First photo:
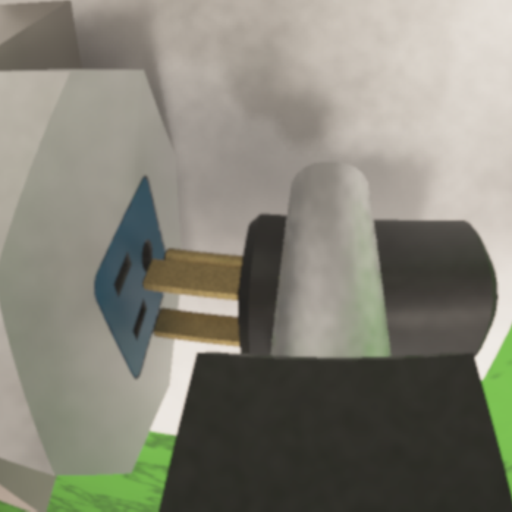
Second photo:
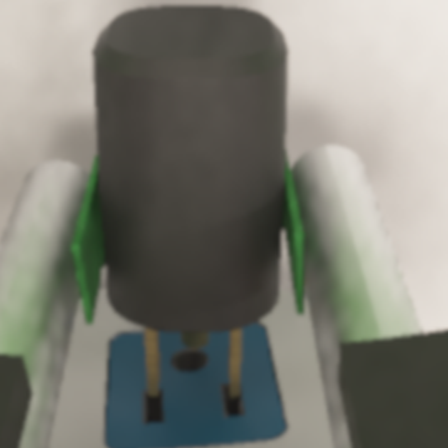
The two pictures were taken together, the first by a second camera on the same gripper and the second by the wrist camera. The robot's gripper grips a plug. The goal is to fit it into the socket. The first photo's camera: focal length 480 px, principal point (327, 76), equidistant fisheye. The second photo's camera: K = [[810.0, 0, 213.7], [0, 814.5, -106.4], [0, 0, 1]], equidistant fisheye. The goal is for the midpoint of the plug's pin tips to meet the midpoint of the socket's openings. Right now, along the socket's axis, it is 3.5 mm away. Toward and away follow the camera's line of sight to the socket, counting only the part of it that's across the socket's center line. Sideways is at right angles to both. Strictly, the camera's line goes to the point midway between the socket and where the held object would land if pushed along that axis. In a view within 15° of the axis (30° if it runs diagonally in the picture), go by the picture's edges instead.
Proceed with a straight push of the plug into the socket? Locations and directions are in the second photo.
No. Swing the plug's rear end 3.8° left, pivoting on its tip. Twist it 3.8° counterclockwise, as seen from its rear end. Shift the plug 1 mm left and 1 mm closer to the camera. Then guide it straight in.
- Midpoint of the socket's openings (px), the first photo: (139, 277)
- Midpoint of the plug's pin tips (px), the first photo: (158, 279)
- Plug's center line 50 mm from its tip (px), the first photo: (426, 295)
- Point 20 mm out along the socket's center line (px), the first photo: (244, 285)
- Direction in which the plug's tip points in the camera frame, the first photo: [-1.00, -0.07, -0.05]
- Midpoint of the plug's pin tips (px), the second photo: (194, 364)
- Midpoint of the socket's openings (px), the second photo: (191, 382)
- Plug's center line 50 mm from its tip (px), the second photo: (191, 91)
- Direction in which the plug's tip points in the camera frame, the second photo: [0.00, 0.99, 0.16]
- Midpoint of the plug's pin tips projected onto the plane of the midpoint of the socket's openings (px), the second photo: (196, 379)
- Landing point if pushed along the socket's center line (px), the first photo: (141, 277)

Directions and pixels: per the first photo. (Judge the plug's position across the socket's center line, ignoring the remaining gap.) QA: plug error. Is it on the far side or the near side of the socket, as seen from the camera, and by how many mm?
Far side, 1 mm
